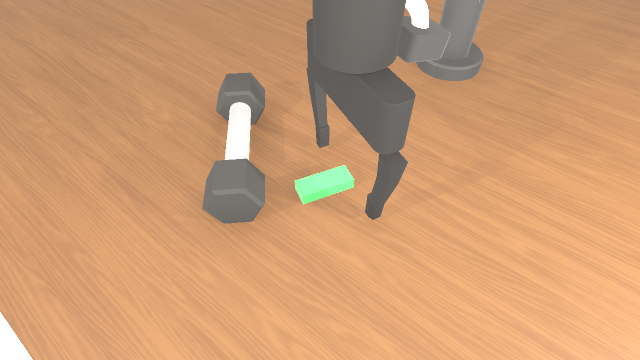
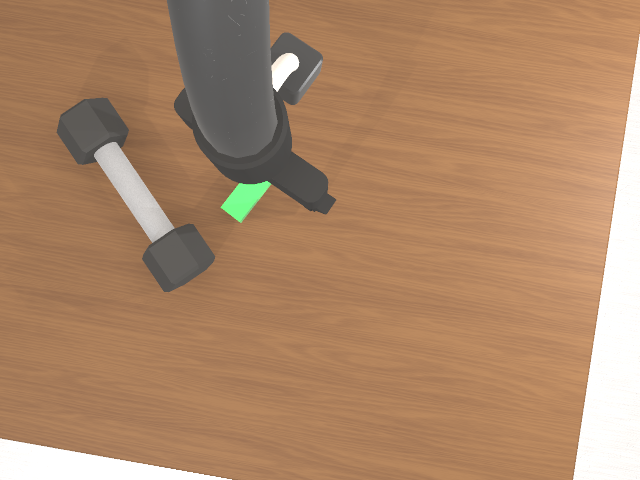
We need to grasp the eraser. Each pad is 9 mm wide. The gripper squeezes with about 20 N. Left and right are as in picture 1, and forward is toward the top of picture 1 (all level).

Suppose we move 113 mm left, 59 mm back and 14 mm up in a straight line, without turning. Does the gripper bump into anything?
Yes.
